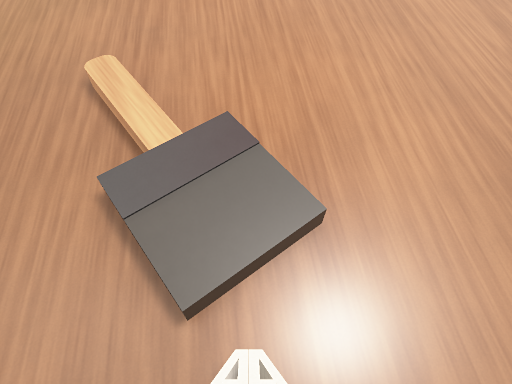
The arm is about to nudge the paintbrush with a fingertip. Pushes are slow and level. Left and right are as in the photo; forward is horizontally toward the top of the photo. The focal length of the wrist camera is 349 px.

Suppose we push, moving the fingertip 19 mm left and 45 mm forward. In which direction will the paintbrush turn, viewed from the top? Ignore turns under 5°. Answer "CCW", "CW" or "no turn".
no turn
